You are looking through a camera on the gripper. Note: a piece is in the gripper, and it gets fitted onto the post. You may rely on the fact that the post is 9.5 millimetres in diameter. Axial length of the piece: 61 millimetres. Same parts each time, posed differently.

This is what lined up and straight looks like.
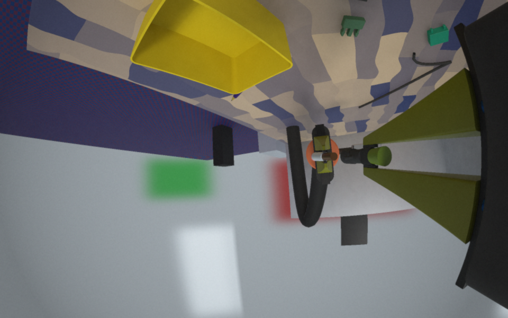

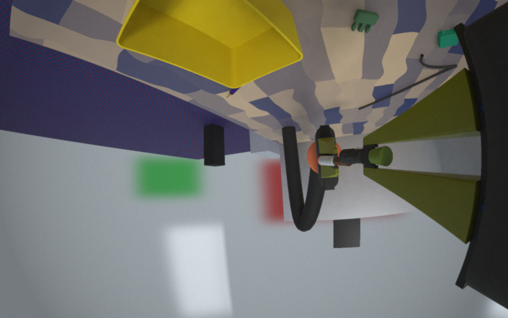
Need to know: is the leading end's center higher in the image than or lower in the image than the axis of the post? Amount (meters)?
0.0050 m higher
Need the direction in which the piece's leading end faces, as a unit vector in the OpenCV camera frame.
[-0.06, -0.01, 1.00]
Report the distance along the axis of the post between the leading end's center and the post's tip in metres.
0.0018 m

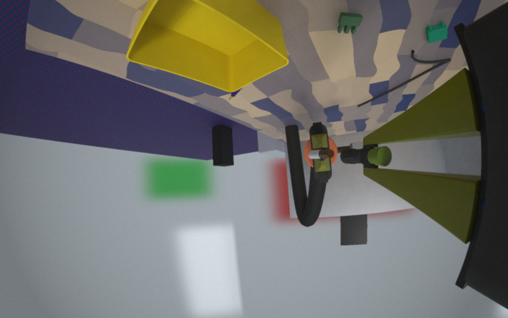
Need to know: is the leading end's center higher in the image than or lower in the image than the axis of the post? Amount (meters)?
0.0032 m lower
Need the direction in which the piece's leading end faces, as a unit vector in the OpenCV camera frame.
[-0.01, -0.01, 1.00]
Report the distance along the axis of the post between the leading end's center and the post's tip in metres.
Unclear from this far: probably 0.0130 to 0.0360 m. A closer look would settle it.

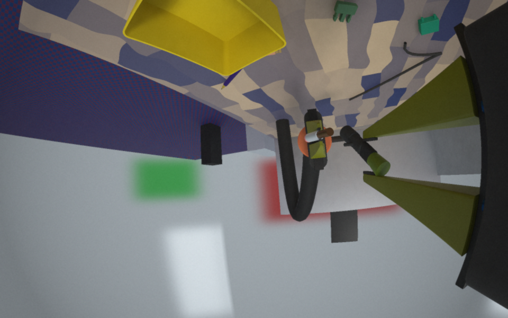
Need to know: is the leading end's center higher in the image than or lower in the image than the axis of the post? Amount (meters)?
0.0041 m lower
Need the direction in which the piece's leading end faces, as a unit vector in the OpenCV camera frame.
[-0.10, -0.55, 0.83]
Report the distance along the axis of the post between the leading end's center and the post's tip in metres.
0.0285 m

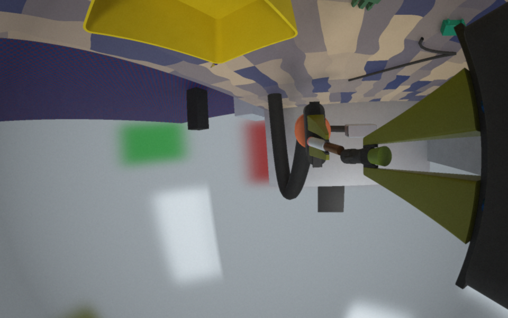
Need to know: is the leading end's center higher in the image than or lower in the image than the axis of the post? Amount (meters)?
0.0035 m lower
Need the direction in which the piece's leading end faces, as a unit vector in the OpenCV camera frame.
[-0.01, -0.01, 1.00]
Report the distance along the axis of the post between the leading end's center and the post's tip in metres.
0.0025 m

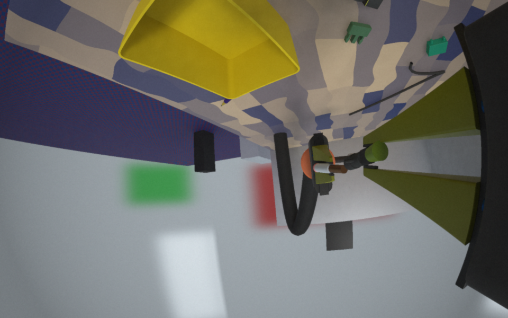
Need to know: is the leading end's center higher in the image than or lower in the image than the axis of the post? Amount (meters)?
0.0063 m higher
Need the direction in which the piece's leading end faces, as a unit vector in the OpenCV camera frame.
[0.12, 0.16, 0.98]
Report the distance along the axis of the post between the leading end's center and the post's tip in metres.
0.0163 m
